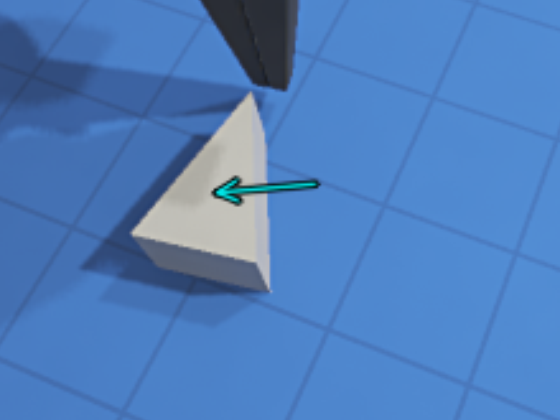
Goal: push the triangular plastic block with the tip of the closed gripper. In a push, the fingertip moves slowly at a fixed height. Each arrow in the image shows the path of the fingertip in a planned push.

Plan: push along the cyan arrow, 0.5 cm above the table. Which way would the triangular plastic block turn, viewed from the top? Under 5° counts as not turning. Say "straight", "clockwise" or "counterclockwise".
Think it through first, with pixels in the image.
The push goes from [315, 184] to [217, 192].
In the image, it goes mostly left.
The center of mass is at [223, 211]. Projected to the push's height, it's at [228, 222].
The push's line passes above the center of mass.
Pushing left, above the center of mass, turns it counterclockwise.
Answer: counterclockwise
